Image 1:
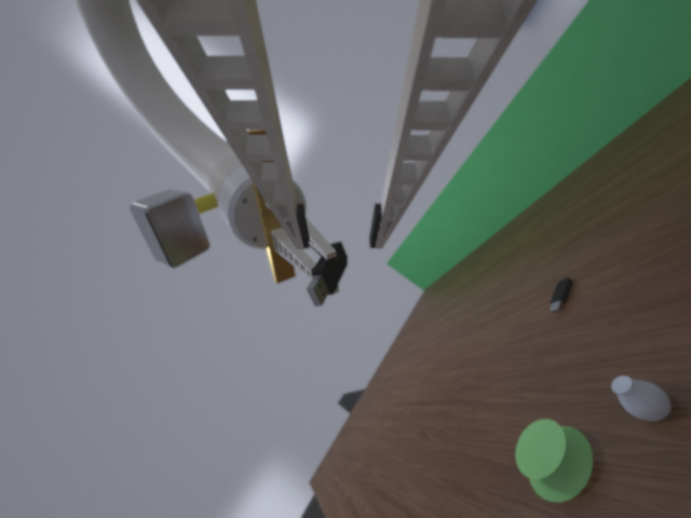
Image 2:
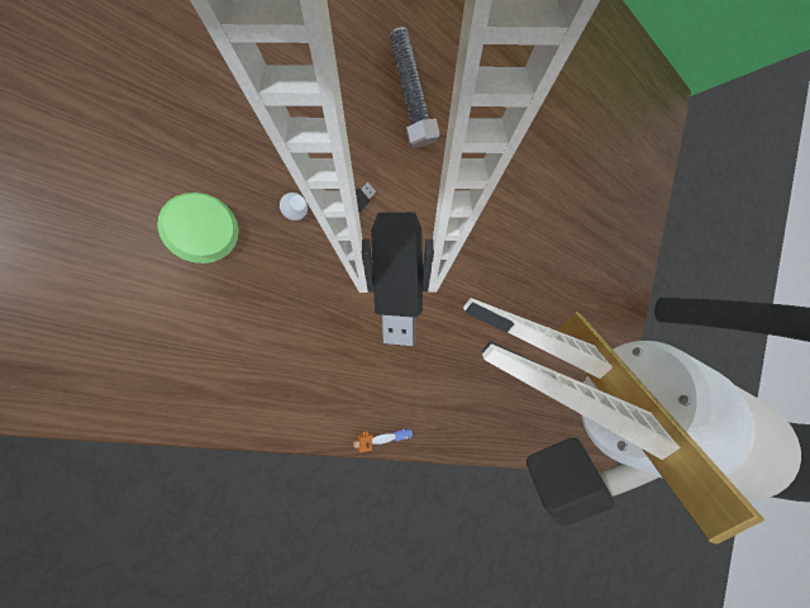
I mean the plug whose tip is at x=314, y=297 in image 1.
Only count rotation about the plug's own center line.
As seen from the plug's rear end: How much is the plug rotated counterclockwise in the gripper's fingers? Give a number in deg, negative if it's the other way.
-18
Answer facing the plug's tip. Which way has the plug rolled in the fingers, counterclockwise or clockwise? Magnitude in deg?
18 deg counterclockwise
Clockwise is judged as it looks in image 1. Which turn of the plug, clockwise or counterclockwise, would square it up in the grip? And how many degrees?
18 deg clockwise
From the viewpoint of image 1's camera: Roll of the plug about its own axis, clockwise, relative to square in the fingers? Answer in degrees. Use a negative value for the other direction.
-18
